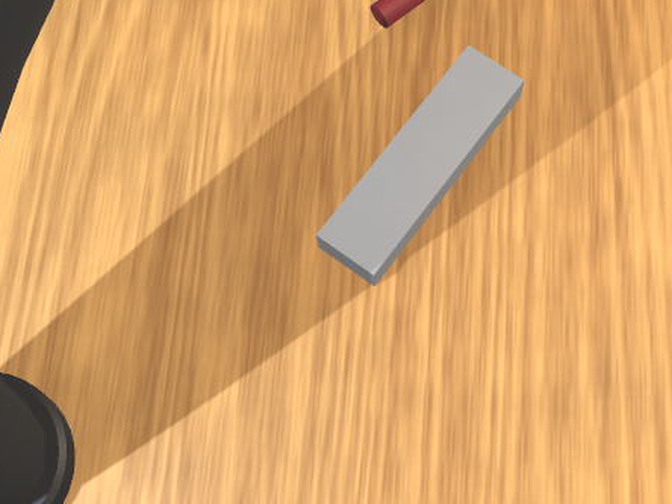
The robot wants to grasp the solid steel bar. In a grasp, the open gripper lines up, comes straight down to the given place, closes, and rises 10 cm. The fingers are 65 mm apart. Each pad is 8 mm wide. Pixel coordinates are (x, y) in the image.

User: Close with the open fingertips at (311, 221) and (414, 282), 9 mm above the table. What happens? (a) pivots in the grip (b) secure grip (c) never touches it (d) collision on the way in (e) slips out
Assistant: a
